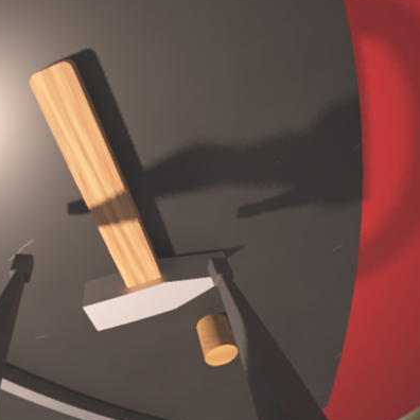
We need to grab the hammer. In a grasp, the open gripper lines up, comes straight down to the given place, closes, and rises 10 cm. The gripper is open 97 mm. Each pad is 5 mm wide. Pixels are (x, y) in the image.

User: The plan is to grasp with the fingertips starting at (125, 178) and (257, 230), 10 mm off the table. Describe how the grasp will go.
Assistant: A finger hits the hammer on the way in.
